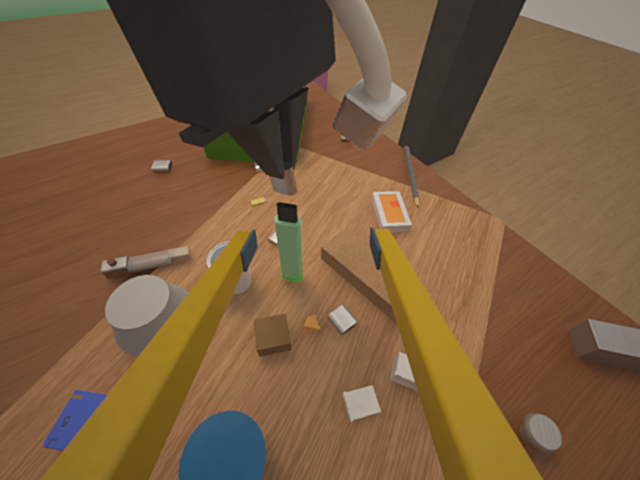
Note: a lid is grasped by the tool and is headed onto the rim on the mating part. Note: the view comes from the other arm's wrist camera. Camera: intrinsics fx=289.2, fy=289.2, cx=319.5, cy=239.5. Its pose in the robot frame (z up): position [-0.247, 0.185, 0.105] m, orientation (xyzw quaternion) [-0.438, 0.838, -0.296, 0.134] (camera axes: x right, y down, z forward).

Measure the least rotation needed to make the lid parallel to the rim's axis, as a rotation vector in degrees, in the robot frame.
[4, -10, 0]
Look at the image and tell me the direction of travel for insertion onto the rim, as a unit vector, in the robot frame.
[0.00, 0.00, -1.00]
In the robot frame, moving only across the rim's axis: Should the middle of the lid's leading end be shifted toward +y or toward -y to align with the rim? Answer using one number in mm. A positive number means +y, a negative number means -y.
0.0
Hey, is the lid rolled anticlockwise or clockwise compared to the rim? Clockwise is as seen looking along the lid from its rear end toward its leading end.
clockwise
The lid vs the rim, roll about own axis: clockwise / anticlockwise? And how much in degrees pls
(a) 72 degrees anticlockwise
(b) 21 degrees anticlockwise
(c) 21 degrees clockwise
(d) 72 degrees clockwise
c
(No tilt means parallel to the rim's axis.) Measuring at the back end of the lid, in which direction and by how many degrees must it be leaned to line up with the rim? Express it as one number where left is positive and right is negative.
-8°
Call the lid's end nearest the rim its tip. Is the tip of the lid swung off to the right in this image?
Yes.
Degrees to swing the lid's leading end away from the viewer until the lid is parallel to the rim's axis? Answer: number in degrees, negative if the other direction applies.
7
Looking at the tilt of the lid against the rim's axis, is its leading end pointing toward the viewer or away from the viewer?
toward
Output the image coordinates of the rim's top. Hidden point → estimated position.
[286, 205]
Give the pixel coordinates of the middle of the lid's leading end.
[285, 190]
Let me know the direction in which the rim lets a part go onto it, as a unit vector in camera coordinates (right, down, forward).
[-0.03, 0.61, 0.79]
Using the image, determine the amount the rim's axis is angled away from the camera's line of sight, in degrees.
45 degrees
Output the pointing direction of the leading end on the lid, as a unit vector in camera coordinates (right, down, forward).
[0.12, 0.68, 0.72]
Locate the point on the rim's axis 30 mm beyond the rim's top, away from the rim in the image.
[284, 177]
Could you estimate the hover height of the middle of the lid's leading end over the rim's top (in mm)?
17.3 mm
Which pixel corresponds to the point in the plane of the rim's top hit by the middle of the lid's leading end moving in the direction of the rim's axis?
[286, 205]
